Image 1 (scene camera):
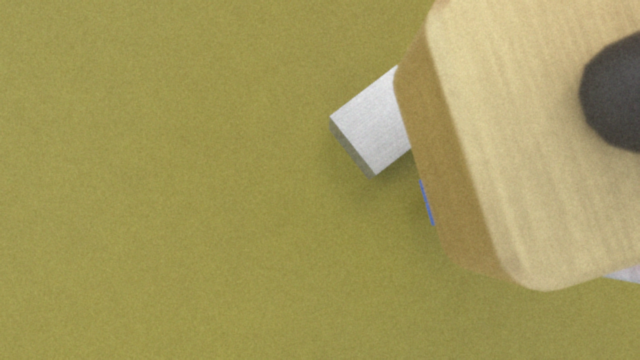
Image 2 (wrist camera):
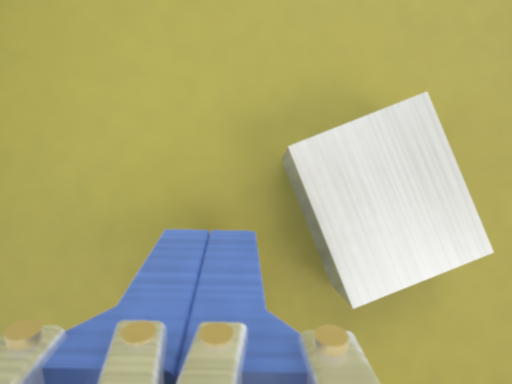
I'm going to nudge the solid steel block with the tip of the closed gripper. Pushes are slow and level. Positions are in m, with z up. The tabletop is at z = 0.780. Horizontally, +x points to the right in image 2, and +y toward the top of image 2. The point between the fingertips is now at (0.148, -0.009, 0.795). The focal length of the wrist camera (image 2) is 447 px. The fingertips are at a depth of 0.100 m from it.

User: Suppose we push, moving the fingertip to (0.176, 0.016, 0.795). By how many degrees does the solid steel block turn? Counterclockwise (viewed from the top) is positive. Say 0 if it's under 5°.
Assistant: -21

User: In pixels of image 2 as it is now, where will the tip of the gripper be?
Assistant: (334, 157)

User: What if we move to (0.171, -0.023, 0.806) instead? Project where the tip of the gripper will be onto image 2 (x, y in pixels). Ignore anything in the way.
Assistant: (321, 349)

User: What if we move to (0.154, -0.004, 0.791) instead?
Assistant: (234, 244)

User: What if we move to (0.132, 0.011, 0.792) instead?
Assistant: (140, 179)
